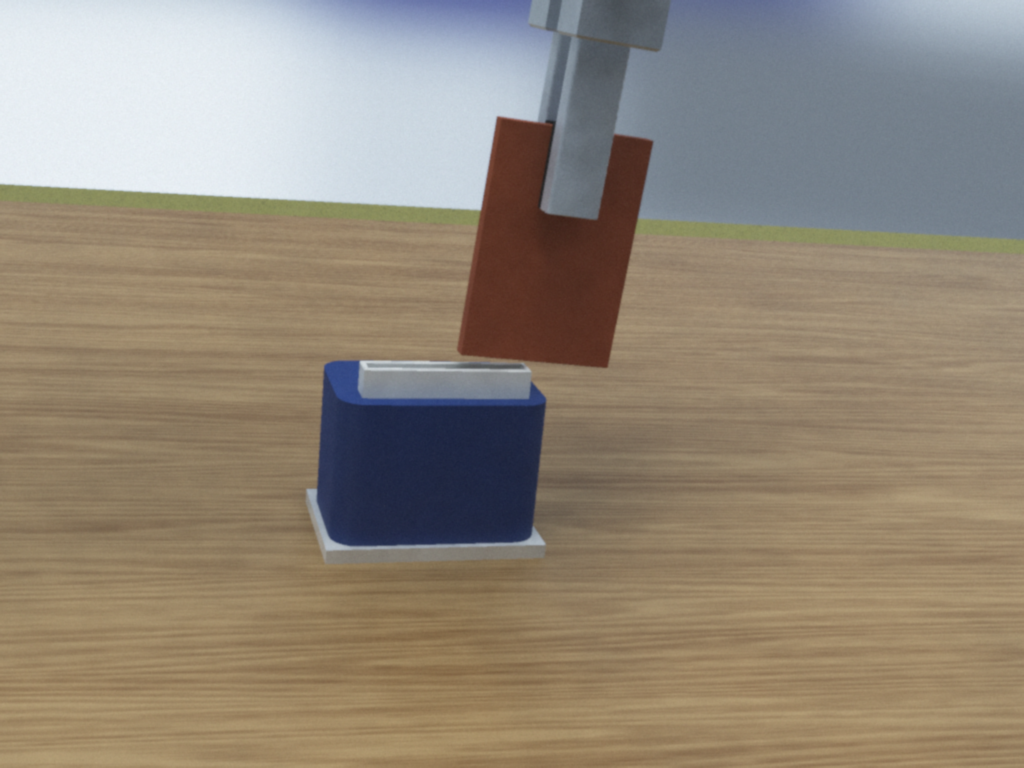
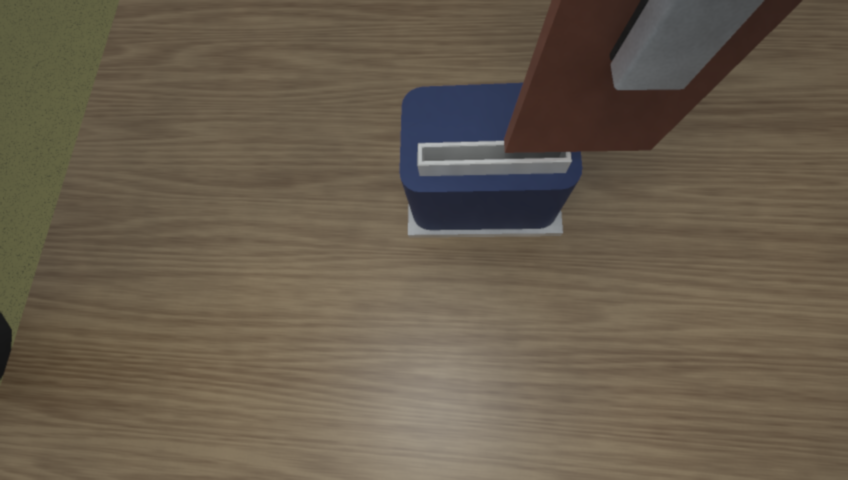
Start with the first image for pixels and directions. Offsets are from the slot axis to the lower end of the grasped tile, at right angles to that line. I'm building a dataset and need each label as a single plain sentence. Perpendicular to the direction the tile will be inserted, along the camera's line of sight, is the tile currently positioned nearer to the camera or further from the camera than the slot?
It is positioned further from the camera.
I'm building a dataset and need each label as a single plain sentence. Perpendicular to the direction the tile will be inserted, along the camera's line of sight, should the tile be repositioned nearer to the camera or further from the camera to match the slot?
It should be repositioned nearer to the camera.
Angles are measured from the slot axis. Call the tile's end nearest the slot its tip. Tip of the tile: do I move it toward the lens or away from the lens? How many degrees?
Away from the lens, 2°
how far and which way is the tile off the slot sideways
30.2 mm right
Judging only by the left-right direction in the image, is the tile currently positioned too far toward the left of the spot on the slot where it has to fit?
No
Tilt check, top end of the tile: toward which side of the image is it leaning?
Right
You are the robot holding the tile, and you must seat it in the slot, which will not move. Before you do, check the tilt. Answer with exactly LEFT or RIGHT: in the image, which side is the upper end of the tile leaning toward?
RIGHT
